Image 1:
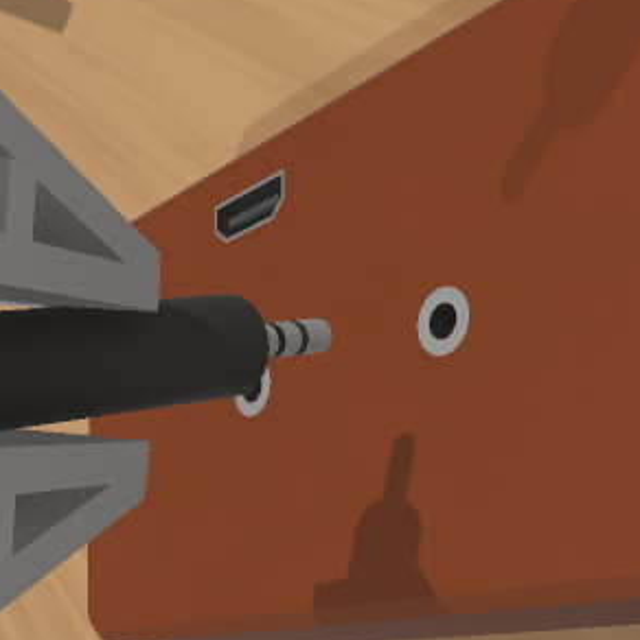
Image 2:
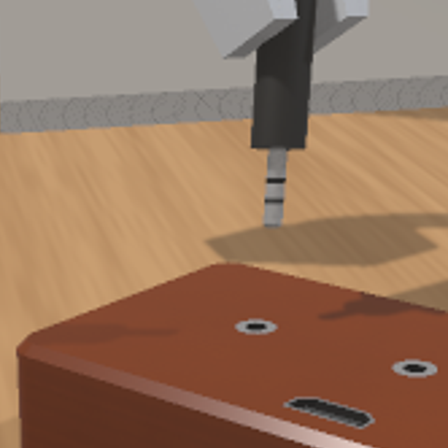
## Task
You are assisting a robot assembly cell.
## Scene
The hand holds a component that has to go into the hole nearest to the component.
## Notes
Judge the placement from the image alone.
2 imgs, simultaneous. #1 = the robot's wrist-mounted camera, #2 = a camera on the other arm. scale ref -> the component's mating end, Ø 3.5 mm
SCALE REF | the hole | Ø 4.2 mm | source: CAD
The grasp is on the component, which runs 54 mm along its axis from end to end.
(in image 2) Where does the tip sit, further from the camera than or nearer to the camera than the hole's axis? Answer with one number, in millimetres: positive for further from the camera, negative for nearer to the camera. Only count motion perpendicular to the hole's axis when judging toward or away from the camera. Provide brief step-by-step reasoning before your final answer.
Image 2: tip at (272, 227), hole at (256, 327)
Image 1: tip at (321, 335), hole at (443, 321)
Let g be the gap along the axis, d the offset away from image 2's camera, and s the offset to the right in image 2
s ≈ 2.1 mm
In image 2 it looks 17.9 mm out along the axis: 0.94 g + 0.33 d = 17.9
In image 1 it looks 11.3 mm out along the axis: 0.74 g - 0.58 d + 0.34 s = 11.3
Solving: g = 17.6 mm, d = 4.2 mm
Answer: 4.2
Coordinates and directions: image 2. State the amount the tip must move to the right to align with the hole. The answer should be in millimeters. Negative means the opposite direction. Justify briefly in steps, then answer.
Tip at (272, 227), hole at (256, 327)
Gap along the axis ≈ 17.5 mm
Pushed straight in, it lands at (267, 320)
Its miss has a component of 11.3 px to the right
Scale that way ≈ 5.31 px/mm
Offset = 11.3 / 5.31 = 2.1 mm
Answer: -2.1
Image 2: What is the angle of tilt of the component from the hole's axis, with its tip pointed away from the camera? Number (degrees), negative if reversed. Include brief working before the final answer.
If it were straight, the component would be seen about 74° from end-on
It's seen about 93° from end-on
Its tail end leans 93 - 74 = 19° further from the camera, so its tip points nearer to the camera
Answer: -19
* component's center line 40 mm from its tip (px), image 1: (20, 368)
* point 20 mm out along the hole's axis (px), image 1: (296, 291)
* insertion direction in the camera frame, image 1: [0.90, 0.14, 0.42]
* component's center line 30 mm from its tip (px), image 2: (284, 53)
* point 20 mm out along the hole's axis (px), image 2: (261, 220)
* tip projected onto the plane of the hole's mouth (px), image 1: (449, 359)
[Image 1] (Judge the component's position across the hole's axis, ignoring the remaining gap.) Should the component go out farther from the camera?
Yes
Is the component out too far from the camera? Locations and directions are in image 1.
No
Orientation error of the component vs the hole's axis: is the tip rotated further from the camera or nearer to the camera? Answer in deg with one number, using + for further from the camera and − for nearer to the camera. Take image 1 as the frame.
15
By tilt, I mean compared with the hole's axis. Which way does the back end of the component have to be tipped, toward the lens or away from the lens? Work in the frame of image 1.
Away from the lens
